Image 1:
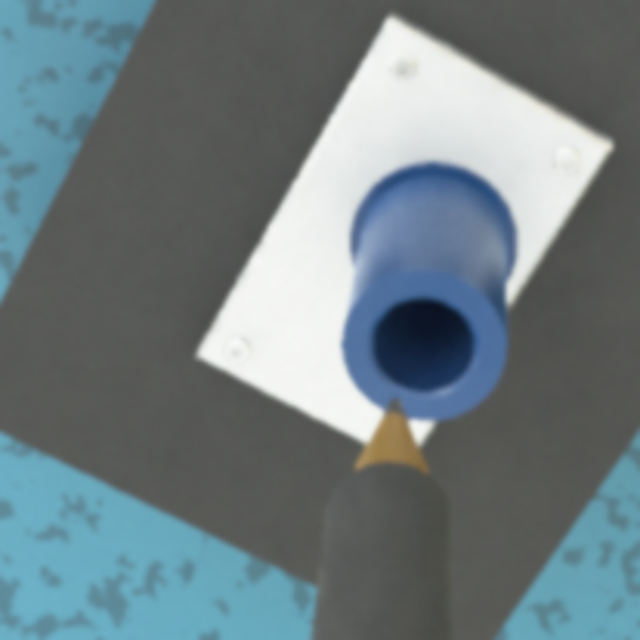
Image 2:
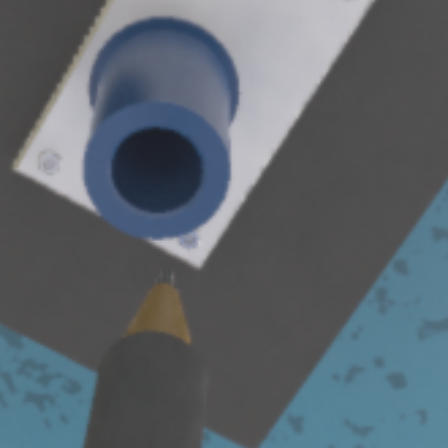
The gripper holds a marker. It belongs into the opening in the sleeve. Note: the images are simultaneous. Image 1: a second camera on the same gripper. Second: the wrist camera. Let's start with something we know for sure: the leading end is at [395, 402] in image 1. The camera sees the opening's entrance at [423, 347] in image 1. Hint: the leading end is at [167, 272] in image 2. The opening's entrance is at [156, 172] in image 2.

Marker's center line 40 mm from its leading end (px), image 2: [148, 408]
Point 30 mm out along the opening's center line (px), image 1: [414, 440]
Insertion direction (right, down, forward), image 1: [-0.02, -0.43, 0.90]
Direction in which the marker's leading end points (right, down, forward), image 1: [-0.05, -0.41, 0.91]
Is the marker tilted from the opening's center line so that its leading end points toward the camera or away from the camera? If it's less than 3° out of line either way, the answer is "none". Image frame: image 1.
none
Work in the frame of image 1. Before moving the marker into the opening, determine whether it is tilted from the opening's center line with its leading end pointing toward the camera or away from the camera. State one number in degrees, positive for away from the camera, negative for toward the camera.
2
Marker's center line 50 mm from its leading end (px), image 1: [384, 594]
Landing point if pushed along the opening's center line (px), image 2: [171, 200]
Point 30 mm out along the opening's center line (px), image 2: [150, 244]
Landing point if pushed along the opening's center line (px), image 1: [406, 316]
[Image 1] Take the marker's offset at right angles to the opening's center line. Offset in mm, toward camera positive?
4.7 mm
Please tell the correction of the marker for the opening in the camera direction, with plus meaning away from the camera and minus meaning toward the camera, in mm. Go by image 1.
+4.7 mm
